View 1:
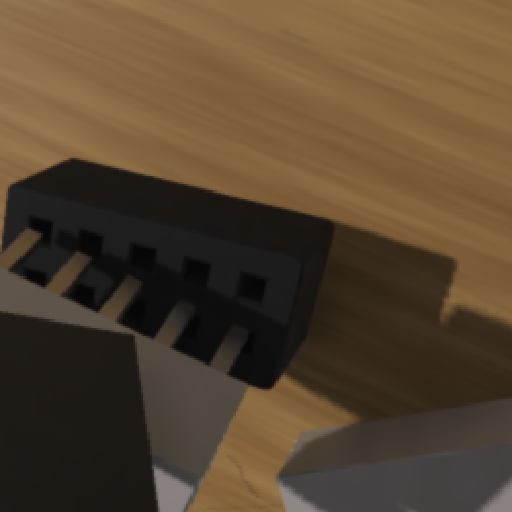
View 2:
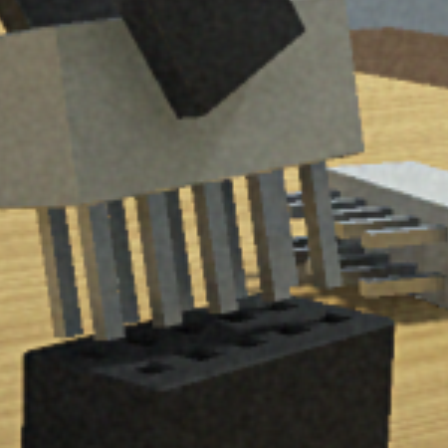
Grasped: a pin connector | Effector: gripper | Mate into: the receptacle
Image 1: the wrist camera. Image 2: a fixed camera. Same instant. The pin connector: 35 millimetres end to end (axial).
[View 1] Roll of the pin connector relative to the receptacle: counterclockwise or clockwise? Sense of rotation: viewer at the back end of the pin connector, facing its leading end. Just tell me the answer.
Clockwise
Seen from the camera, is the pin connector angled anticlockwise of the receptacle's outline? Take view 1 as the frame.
No
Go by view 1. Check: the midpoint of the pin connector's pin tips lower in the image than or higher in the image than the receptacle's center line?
Lower
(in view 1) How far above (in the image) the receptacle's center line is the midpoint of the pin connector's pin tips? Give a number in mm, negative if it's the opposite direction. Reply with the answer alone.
-2.6
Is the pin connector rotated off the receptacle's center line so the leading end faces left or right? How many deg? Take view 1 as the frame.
Right, 1°
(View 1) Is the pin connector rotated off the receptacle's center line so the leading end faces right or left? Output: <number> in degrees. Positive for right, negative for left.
1
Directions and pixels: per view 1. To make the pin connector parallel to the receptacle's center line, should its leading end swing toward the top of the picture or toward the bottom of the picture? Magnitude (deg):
Down, 12°
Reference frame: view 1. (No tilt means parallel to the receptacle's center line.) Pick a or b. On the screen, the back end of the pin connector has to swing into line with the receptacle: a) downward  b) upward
b
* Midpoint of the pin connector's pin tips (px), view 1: [125, 307]
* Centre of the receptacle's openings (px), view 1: [137, 285]
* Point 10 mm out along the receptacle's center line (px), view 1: [112, 306]
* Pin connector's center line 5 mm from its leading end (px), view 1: [112, 324]
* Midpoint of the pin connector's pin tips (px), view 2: [201, 311]
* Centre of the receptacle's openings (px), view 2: [216, 334]
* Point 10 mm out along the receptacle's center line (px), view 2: [219, 249]
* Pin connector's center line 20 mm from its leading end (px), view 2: [178, 139]
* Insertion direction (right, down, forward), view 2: [-0.03, 0.98, 0.20]
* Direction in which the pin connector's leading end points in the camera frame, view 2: [0.14, 0.99, 0.07]
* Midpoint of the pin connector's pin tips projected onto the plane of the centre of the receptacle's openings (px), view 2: [201, 329]
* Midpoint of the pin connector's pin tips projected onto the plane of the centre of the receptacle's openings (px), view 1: [131, 302]
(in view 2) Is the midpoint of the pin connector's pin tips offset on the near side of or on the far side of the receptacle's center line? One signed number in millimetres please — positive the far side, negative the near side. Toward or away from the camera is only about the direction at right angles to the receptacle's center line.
2.1
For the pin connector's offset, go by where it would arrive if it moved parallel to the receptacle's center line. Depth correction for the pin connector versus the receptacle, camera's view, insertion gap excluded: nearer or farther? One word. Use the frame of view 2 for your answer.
nearer
